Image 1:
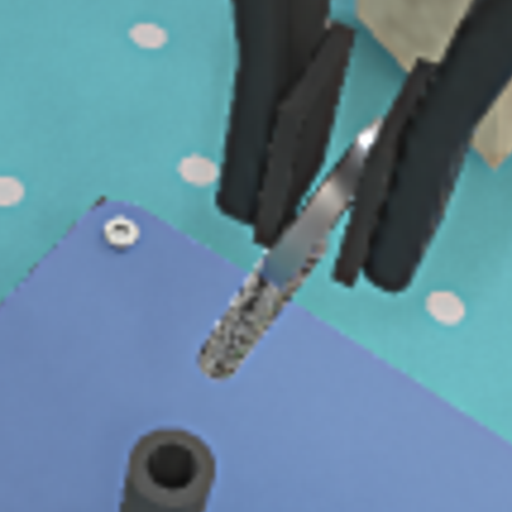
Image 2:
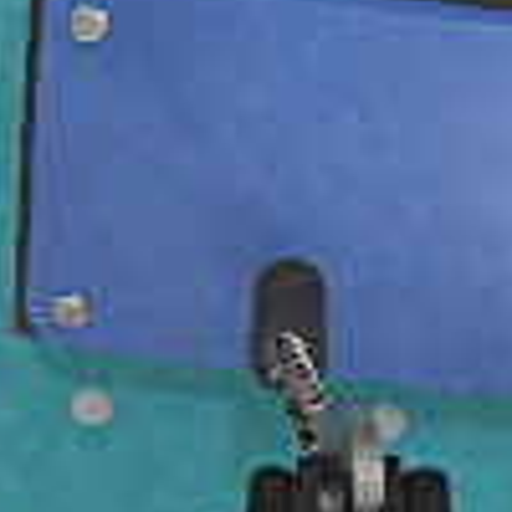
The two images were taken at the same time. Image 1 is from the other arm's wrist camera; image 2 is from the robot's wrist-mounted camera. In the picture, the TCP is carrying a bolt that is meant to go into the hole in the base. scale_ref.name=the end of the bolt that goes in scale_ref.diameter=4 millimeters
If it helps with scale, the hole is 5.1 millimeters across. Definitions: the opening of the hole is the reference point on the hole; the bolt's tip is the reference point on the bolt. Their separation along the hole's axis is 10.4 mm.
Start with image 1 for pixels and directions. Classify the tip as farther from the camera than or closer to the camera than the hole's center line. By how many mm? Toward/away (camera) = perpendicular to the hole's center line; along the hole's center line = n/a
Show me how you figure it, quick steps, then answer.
Image 1: tip at [216, 362], hole at [172, 466]
Image 2: tip at [284, 350], hole at [287, 358]
Let g be the gap along the axis, d the offset away from image 1's camera, and s the offset to the right in image 1
s ≈ 1.7 mm
In image 1 it looks 10.3 mm out along the axis: 0.46 g + 0.89 d - 0.01 s = 10.3
In image 2 it looks -0.8 mm out along the axis: 0.46 g - 0.84 d - 0.27 s = -0.8
Solving: g = 10.5 mm, d = 6.2 mm
So: 6.2 mm farther
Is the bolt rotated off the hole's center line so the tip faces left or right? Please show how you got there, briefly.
Tip at [216, 362]
30 mm back along its center line: [342, 186]
If it were straight, that would be at [267, 157]
The difference has a component of 80.0 px right
At about 13.23 px/mm, that's 80.0 / 13.23 = 6.0 mm
Its tail end leans asin(6.0 / 30) = 12° that way, so its tip points left
So: left
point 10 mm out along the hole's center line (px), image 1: [184, 416]
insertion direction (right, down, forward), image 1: [0.02, 0.48, 0.88]
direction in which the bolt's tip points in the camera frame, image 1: [-0.17, 0.41, 0.90]
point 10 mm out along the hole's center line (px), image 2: [285, 404]
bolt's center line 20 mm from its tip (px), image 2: [325, 446]
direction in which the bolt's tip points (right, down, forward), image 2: [-0.22, -0.32, 0.92]
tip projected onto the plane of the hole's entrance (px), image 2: [286, 304]
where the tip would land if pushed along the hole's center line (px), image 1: [202, 417]
